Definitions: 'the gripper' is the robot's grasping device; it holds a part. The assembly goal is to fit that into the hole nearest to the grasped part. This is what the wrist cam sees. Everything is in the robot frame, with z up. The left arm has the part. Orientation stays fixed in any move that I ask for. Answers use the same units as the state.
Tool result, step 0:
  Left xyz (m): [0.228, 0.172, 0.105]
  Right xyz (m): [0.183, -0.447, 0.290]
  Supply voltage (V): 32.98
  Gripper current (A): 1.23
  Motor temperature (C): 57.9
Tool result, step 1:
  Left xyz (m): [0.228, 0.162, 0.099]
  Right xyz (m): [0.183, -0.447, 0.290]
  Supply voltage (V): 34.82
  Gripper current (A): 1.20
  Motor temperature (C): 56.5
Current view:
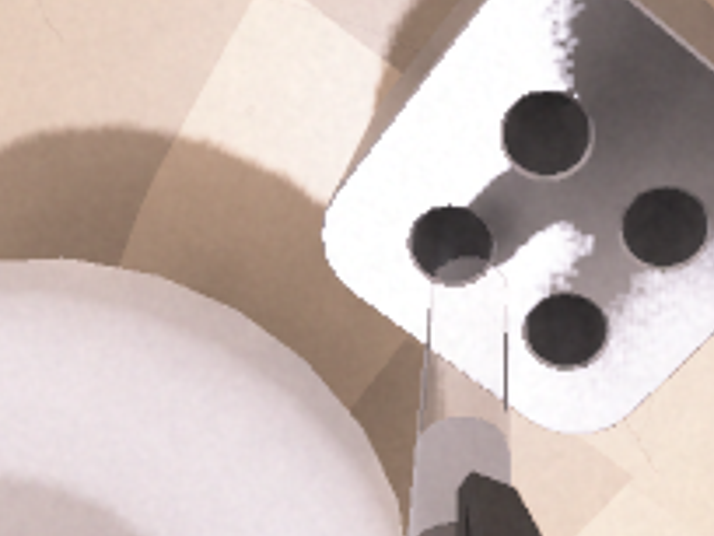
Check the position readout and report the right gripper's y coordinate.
-0.447
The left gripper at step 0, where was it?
[0.228, 0.172, 0.105]
